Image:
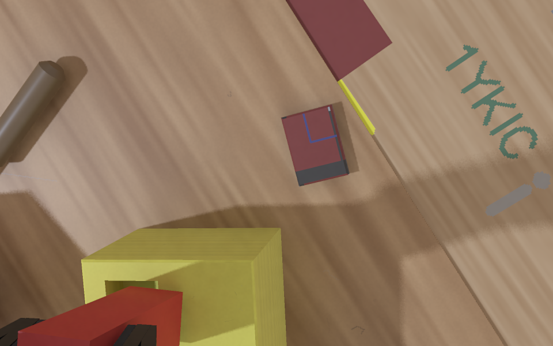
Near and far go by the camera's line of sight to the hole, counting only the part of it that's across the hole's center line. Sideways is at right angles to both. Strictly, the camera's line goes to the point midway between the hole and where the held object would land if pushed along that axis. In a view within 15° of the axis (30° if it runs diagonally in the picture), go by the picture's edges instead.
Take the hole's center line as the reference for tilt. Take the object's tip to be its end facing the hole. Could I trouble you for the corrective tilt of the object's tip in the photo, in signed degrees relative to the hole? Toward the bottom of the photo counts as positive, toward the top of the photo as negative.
-6.4°
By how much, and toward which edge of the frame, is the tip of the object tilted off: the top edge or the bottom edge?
6.4° toward the bottom edge
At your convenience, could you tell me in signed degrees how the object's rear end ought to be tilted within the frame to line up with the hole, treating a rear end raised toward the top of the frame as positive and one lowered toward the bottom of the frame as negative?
-6.4°
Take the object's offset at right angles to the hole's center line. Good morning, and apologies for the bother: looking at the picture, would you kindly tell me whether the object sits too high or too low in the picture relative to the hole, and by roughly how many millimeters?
Too low, by 5.4 mm
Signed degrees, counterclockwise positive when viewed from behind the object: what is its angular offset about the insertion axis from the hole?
-5.2
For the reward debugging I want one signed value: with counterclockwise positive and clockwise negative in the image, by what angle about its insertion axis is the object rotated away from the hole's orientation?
-5.2°
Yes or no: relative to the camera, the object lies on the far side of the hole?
No
